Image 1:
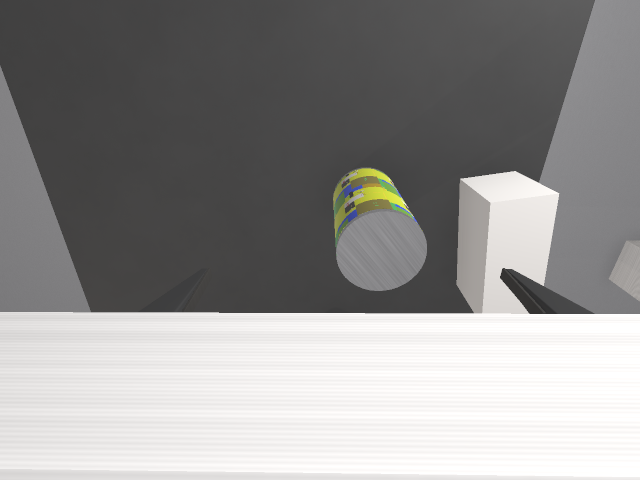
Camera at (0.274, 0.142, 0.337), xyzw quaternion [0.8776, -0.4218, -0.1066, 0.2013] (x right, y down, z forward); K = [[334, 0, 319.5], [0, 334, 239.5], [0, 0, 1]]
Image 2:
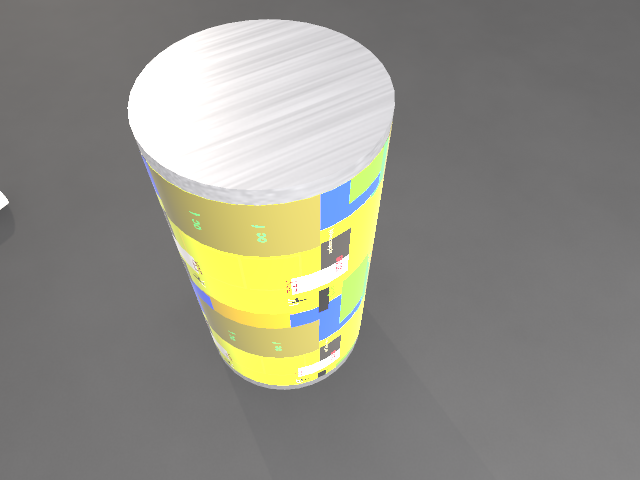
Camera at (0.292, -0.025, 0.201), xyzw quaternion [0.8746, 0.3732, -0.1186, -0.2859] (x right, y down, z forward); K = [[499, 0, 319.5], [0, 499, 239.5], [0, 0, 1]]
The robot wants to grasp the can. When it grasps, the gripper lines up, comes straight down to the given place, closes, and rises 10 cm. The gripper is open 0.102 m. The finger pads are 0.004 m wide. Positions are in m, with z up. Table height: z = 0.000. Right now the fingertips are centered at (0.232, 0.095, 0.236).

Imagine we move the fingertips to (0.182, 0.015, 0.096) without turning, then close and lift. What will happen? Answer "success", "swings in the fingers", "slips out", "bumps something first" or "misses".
slips out

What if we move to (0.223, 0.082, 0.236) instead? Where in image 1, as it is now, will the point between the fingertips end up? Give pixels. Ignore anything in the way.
(363, 306)

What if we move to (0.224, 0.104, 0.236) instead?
(319, 271)

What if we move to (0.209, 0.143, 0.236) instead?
(203, 239)

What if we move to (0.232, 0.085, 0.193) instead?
(363, 235)

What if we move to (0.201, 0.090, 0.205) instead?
(314, 286)

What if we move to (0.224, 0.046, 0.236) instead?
(434, 351)
